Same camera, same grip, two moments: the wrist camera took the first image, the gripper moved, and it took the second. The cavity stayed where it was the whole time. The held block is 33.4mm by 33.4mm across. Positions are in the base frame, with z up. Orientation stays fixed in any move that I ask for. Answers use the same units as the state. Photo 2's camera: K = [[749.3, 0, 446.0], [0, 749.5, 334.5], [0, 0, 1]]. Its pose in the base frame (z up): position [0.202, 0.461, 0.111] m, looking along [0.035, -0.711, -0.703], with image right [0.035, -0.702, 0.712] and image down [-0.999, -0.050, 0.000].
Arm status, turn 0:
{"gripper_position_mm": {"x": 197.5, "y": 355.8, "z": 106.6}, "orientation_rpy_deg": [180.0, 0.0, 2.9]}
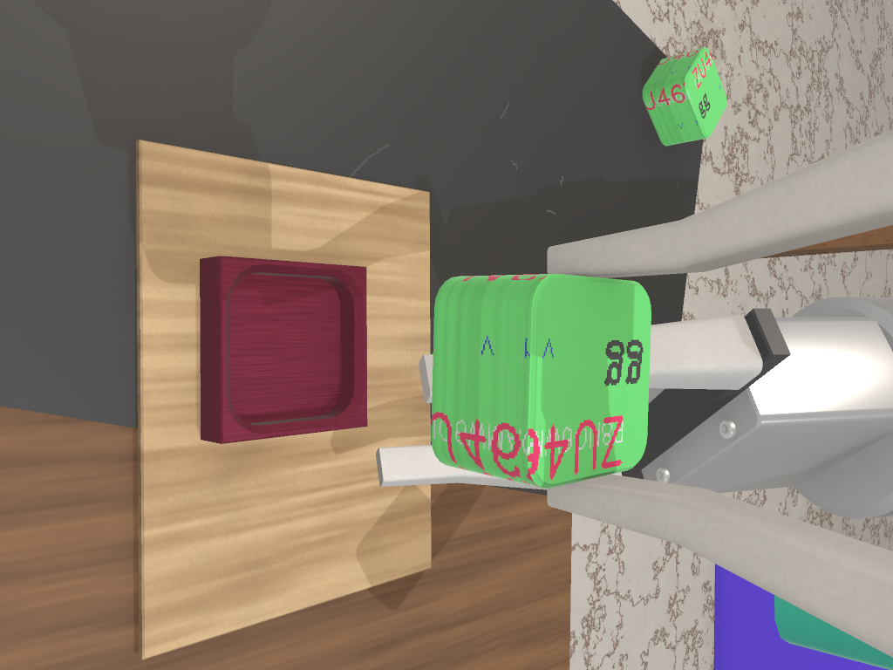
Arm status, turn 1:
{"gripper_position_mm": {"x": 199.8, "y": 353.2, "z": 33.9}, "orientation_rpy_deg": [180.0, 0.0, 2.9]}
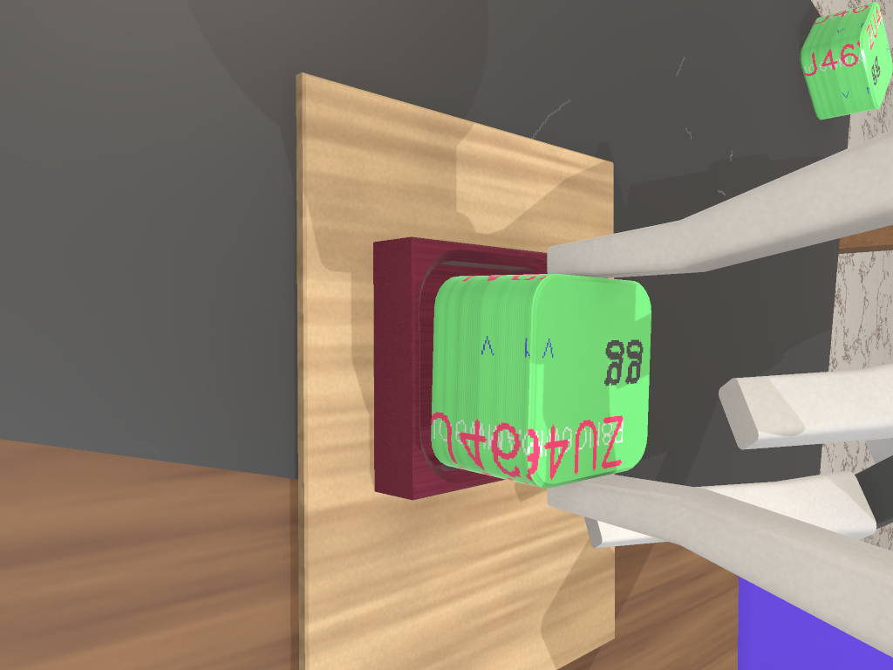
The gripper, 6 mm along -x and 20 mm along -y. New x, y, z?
{"x": 193.8, "y": 333.2, "z": 33.9}

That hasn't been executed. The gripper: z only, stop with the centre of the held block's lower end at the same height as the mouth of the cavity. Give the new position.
{"x": 199.8, "y": 353.2, "z": 28.9}

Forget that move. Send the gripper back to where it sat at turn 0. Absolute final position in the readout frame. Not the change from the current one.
{"x": 197.5, "y": 355.8, "z": 106.6}
